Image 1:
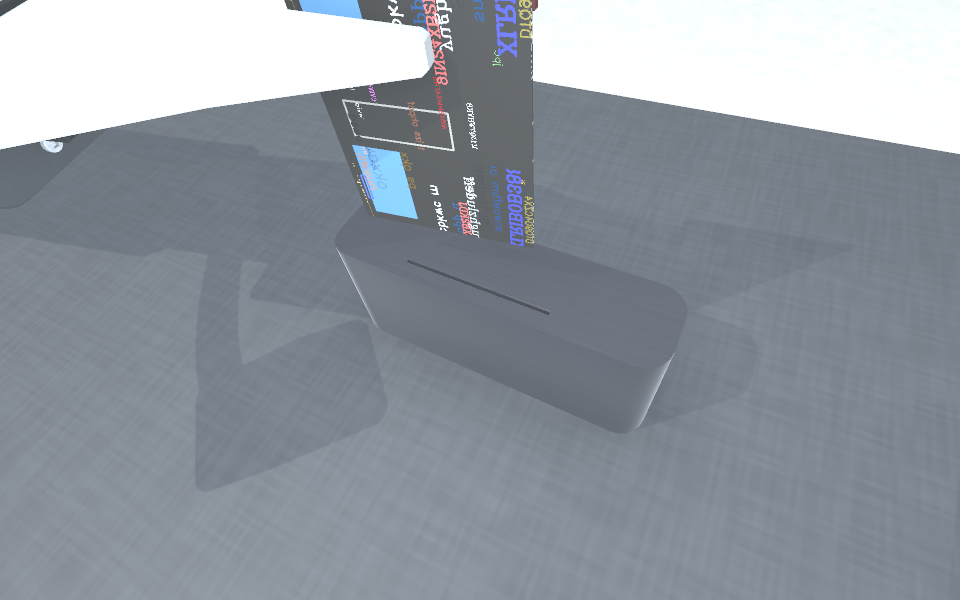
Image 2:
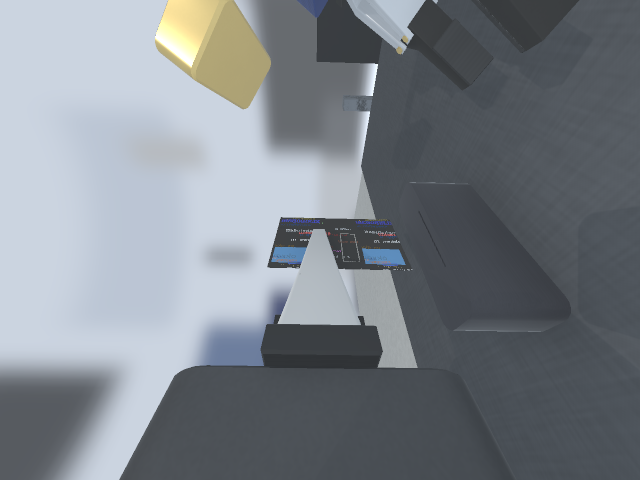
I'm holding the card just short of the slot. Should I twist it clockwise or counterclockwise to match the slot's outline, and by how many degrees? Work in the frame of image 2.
Clockwise, 9 degrees.

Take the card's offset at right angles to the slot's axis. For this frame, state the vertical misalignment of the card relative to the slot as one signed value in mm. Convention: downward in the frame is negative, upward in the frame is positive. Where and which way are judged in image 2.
-4.7 mm

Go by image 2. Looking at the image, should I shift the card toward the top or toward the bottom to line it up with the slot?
Shift it toward the top of the image.

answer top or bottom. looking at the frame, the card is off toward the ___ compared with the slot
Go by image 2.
bottom

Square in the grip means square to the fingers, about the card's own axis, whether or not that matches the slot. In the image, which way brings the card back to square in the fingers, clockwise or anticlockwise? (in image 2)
anticlockwise

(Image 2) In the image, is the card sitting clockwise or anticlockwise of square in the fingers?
clockwise

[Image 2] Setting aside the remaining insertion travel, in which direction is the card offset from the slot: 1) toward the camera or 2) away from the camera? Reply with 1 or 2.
1

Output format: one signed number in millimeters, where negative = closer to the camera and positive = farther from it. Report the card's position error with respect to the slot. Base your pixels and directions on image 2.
-4.4
